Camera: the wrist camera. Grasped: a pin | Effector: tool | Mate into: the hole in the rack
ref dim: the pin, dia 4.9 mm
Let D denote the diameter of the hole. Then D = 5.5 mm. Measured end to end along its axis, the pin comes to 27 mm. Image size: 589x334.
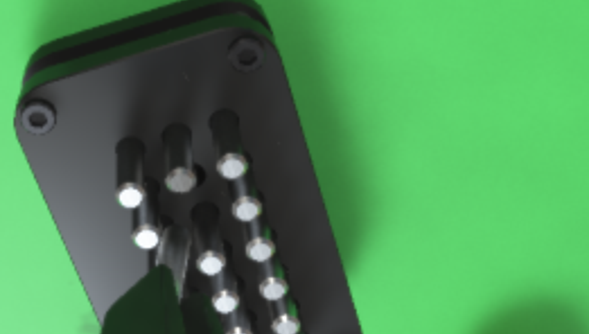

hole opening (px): [191, 175]
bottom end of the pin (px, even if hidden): [176, 236]
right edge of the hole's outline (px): [206, 174]
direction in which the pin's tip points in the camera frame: [0.11, -0.24, 0.96]
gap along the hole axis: 1.4 cm
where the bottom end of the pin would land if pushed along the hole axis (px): [173, 190]

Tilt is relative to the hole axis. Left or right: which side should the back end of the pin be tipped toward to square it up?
Right

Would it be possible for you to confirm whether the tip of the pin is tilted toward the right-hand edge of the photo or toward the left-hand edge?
It is tilted toward the right-hand edge.

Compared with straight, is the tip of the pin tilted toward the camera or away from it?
The tip is tilted 11.3° away from the camera.

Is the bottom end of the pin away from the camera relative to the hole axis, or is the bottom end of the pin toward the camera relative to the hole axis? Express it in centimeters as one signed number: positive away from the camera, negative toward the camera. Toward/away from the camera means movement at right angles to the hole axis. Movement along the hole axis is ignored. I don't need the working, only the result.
+0.3

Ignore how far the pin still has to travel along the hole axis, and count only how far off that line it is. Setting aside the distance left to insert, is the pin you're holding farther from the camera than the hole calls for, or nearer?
Farther

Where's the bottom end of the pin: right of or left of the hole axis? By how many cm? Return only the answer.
left, 0.3 cm

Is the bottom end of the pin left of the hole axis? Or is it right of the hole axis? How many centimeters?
left, 0.3 cm
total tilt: 13.1°
